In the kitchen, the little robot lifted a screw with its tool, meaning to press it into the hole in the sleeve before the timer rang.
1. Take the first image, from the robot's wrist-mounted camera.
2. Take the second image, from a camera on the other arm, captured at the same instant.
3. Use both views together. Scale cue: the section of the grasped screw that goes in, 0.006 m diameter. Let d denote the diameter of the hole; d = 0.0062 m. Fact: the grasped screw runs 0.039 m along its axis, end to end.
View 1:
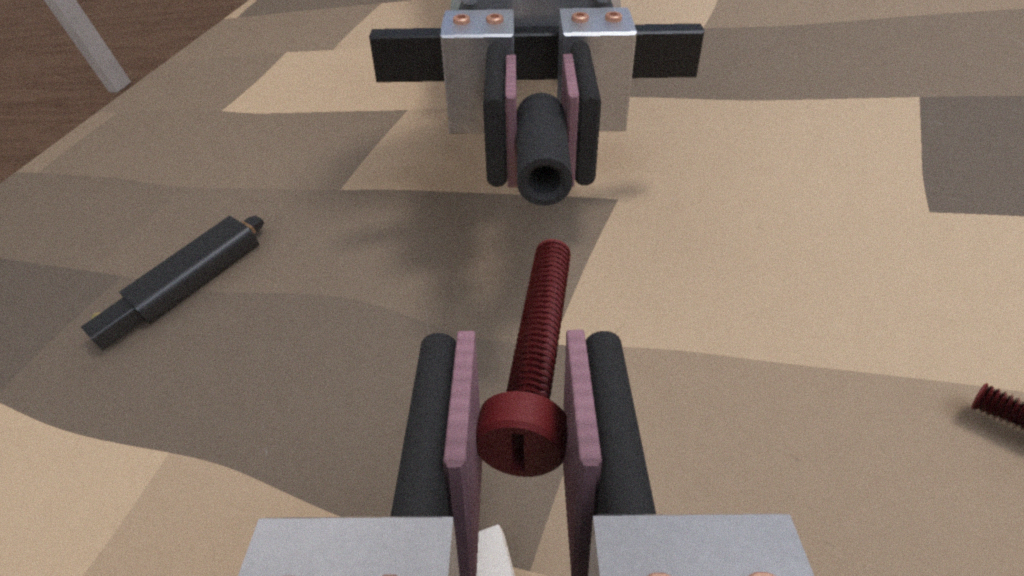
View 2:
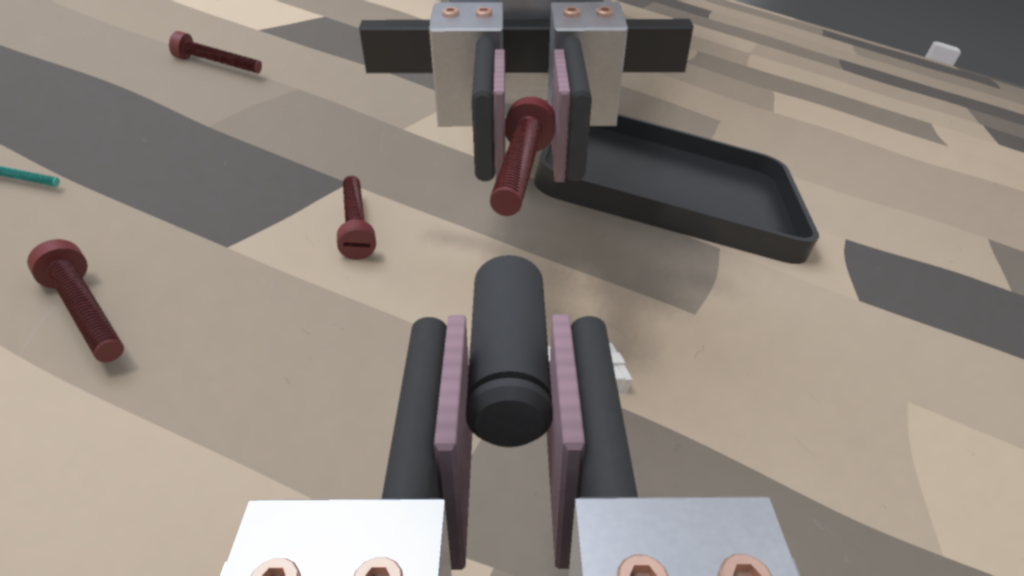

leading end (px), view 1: x=553, y=252
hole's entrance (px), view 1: x=544, y=182
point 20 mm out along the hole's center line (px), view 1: x=549, y=247
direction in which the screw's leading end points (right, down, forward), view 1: [0.15, -0.66, 0.73]
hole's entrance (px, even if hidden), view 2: x=508, y=283
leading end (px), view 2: x=505, y=202
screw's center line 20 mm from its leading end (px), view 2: x=520, y=155
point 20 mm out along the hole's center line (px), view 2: x=508, y=217
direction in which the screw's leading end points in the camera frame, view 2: [-0.15, 0.58, -0.80]
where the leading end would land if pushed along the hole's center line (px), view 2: x=505, y=276
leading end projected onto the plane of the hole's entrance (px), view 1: x=547, y=176

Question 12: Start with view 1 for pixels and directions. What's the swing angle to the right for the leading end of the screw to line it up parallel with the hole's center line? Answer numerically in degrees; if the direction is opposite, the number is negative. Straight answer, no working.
-9

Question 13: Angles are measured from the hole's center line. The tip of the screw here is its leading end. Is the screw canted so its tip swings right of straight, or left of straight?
Right

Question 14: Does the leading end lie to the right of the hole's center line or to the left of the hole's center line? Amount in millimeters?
right, 0.6 mm

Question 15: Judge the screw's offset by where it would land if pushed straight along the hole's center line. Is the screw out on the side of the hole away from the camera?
No

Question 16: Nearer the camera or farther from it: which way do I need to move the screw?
Farther from it.

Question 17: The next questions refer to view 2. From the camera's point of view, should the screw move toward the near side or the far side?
Toward the far side.
